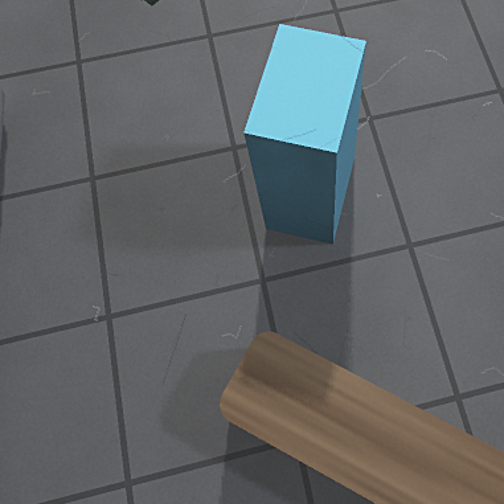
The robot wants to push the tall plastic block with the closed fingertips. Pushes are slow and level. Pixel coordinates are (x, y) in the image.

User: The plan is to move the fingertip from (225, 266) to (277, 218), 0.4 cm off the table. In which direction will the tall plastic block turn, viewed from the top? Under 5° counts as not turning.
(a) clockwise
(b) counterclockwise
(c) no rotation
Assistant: c
